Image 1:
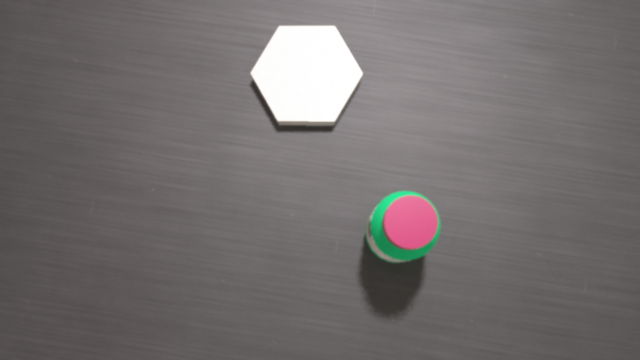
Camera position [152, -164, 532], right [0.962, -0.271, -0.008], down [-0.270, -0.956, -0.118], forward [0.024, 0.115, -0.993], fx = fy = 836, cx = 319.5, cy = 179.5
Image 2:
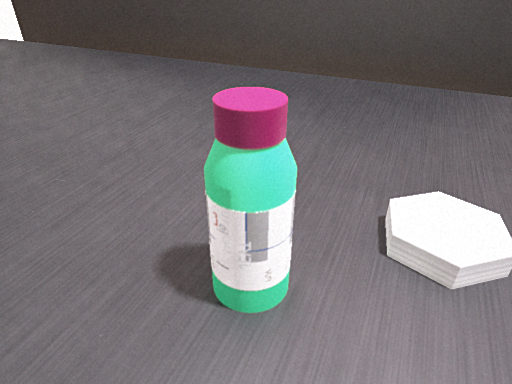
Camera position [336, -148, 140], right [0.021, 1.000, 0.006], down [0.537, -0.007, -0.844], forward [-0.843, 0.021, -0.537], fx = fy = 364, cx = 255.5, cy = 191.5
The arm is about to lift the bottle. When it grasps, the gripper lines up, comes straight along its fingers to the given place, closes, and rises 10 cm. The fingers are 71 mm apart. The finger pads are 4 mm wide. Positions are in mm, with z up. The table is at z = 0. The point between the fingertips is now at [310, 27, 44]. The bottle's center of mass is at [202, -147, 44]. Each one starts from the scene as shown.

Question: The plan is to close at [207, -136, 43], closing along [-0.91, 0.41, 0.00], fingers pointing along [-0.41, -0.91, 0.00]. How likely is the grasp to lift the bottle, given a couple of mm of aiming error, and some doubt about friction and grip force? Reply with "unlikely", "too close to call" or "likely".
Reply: too close to call

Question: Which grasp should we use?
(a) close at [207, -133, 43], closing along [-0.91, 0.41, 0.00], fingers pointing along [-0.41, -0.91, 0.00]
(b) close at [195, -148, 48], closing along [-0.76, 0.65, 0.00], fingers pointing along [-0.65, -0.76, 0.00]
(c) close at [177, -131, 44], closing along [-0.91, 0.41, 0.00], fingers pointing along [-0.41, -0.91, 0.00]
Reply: (b)
